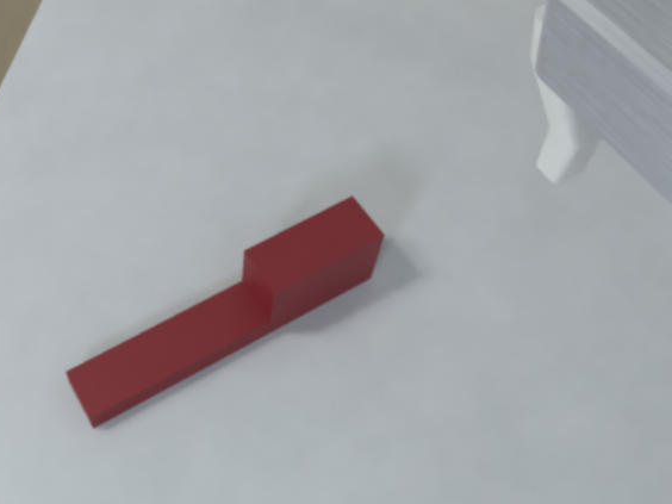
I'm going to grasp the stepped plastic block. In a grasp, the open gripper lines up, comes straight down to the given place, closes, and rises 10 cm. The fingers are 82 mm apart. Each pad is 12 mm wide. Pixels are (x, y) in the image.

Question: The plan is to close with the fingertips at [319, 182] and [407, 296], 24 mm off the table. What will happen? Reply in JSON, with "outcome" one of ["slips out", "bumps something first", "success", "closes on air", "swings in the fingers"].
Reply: {"outcome": "success"}
